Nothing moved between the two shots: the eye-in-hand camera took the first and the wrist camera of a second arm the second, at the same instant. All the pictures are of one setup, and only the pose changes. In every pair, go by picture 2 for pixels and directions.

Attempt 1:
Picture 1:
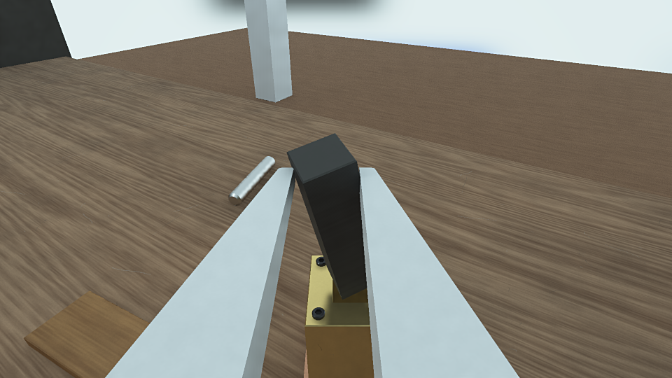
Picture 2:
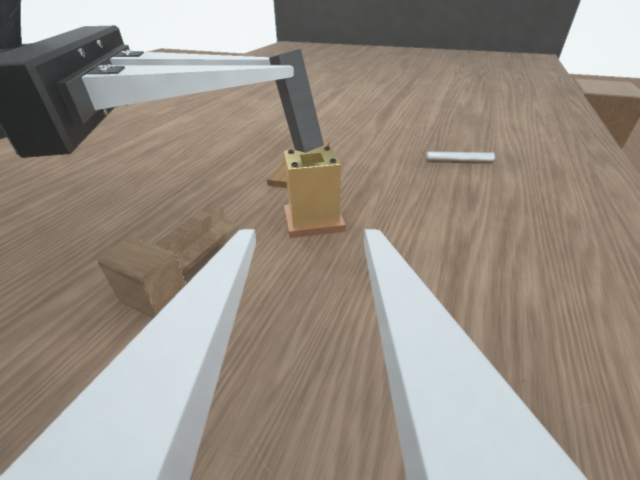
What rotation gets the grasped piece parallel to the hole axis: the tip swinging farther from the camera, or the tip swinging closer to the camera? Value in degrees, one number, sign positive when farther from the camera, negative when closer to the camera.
+8.7
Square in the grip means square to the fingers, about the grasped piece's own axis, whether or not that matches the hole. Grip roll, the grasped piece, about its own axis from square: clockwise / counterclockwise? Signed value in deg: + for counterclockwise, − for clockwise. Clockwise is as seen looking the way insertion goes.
+22.6
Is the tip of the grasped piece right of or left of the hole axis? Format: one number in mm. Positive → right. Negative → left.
-1.6
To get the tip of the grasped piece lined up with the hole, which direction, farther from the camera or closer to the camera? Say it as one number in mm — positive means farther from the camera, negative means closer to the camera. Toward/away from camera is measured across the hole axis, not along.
+0.3
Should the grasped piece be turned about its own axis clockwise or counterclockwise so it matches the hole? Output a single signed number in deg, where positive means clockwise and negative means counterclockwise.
+21.6

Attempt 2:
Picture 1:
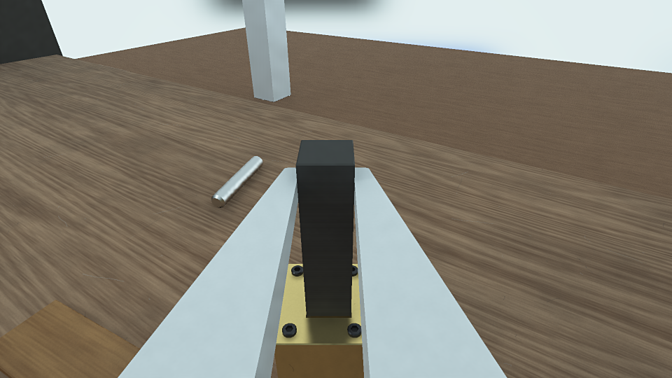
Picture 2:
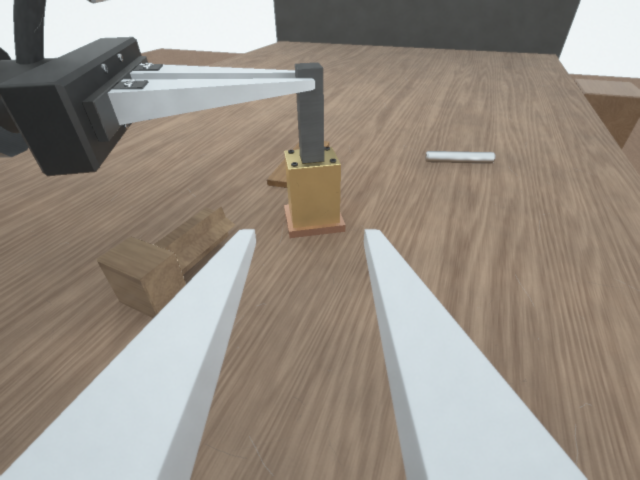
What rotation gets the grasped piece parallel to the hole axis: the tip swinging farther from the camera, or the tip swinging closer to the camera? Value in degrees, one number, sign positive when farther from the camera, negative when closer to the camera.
0.0
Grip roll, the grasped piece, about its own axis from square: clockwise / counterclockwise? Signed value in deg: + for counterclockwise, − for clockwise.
0.0
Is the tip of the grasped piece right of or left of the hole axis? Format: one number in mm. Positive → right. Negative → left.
0.0
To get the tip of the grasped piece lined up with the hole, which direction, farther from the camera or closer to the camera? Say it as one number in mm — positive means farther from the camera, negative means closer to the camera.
0.0
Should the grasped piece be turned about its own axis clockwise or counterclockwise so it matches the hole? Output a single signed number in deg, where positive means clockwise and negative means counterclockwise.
0.0

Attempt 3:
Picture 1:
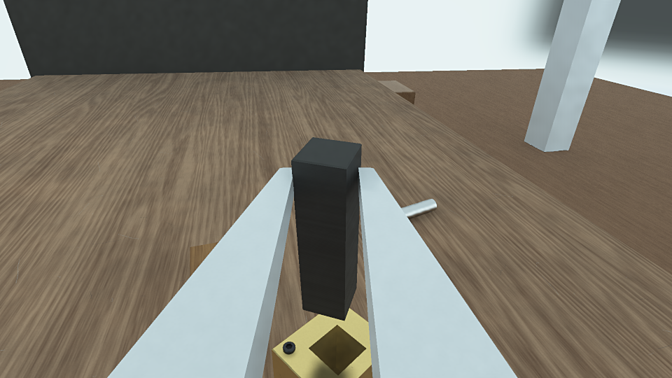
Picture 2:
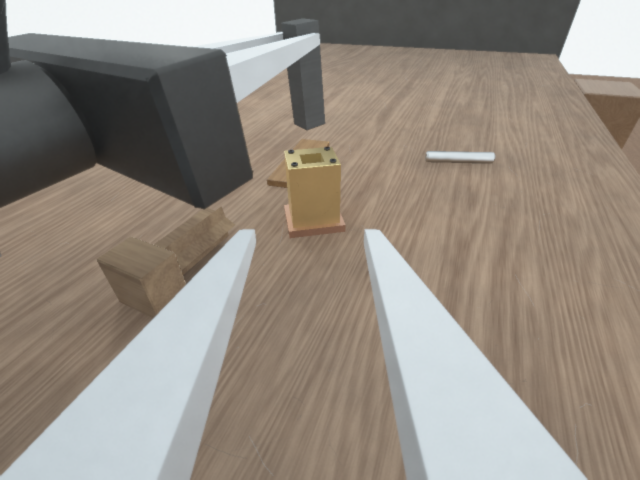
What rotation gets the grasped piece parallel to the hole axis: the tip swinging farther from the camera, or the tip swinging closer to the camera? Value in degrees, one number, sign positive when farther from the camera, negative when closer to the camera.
-1.9
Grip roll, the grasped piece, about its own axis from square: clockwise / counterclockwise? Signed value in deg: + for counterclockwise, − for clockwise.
-17.7
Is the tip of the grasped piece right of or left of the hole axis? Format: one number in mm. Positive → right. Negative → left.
-0.8
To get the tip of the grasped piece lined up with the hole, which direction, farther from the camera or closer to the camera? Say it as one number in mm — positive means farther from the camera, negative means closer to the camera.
-5.0
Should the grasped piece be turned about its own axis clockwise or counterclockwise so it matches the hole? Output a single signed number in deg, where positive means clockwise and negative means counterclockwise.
+26.4

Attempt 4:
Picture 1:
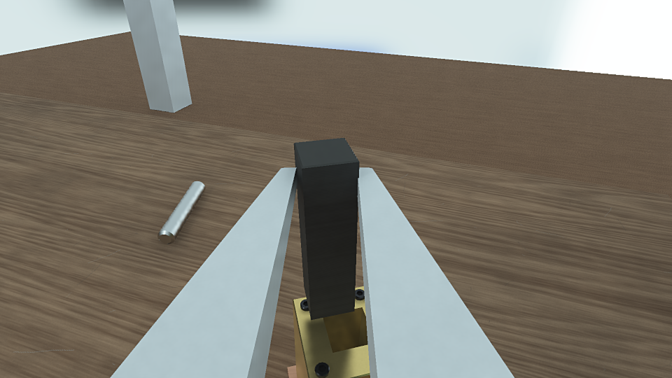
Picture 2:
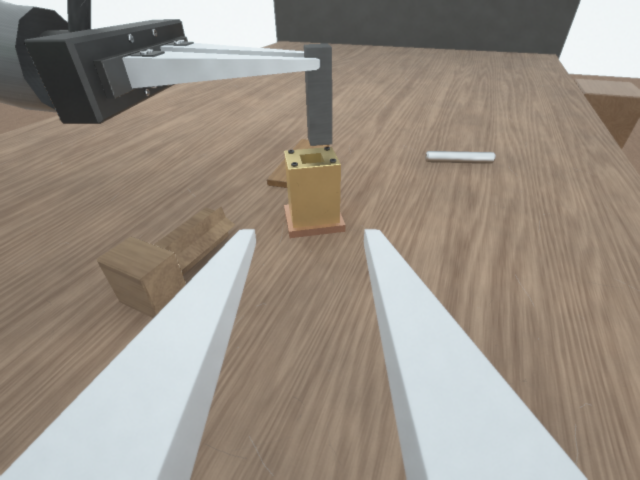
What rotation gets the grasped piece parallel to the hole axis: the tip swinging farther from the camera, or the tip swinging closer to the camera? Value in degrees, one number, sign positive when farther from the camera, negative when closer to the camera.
+1.7
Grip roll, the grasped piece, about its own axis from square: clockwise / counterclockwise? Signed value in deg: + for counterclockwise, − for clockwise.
+13.7
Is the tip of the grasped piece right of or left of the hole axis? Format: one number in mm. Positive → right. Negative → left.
+7.0
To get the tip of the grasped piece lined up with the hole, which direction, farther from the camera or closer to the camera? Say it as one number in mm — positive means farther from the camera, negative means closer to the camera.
-8.1
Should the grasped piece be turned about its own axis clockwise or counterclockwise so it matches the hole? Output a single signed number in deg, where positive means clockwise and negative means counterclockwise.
-1.5

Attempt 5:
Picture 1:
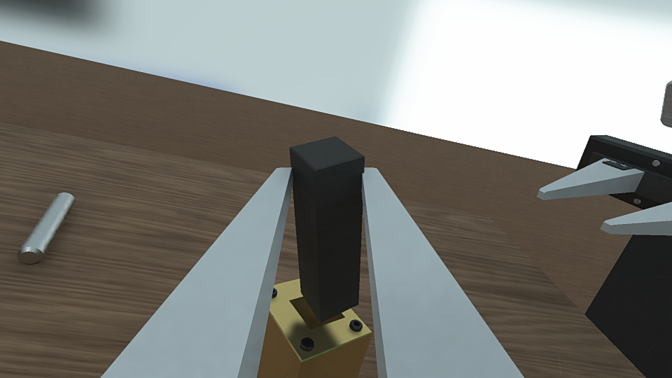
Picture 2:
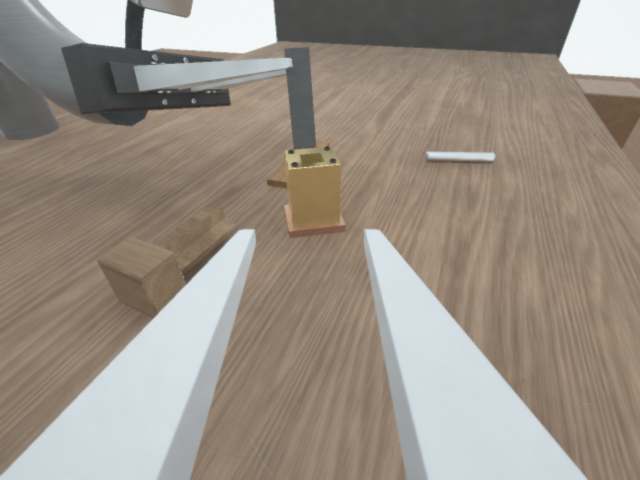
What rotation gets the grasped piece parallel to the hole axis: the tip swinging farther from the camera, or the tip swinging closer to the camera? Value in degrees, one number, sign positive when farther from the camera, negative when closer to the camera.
+16.5
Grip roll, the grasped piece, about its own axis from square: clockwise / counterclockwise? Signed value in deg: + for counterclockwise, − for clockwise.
+30.6
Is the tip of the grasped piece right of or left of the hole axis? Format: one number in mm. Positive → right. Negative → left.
-5.5
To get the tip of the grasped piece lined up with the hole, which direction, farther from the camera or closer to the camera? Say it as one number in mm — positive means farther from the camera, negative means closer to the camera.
+0.8
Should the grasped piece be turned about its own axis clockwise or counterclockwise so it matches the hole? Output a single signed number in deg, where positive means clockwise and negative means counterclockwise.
-4.6

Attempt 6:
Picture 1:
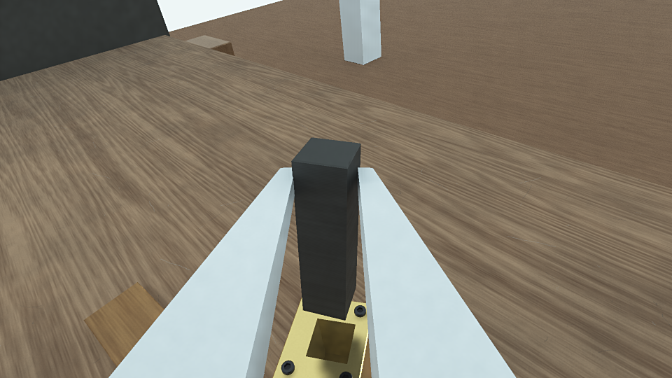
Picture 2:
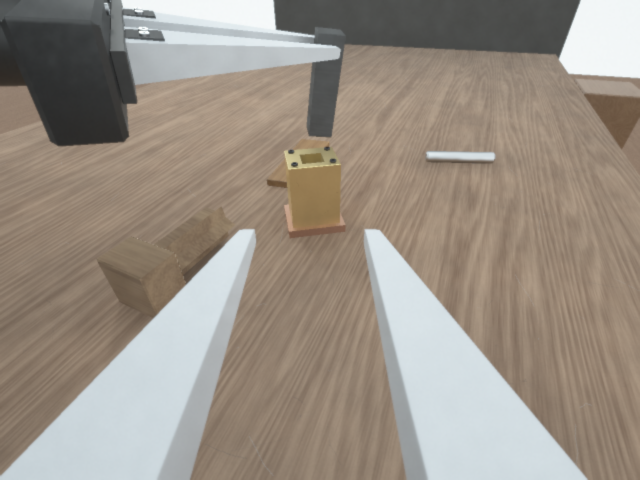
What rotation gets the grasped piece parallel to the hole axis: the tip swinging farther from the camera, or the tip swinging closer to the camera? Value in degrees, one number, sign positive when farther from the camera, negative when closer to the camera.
-3.2
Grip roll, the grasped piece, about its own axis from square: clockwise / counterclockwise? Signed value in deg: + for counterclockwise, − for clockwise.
-16.0
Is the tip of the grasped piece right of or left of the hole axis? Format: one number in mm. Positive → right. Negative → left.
+6.1
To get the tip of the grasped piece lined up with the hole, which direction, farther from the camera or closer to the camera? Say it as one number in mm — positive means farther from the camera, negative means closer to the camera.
-0.4
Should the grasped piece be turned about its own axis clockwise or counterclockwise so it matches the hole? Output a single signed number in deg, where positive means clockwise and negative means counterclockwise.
-2.4
